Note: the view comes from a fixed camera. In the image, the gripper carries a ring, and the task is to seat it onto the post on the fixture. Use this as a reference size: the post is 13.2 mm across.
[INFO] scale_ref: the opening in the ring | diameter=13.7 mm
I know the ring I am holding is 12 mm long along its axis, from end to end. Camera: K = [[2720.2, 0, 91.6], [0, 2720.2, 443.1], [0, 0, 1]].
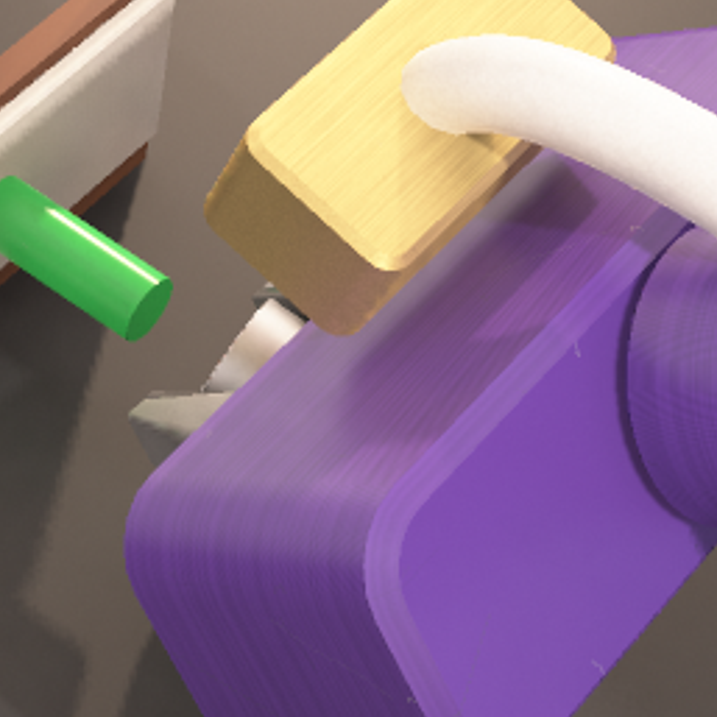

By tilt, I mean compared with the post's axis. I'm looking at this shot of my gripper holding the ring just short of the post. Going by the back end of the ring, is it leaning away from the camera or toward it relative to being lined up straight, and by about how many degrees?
Away from the camera, 14°
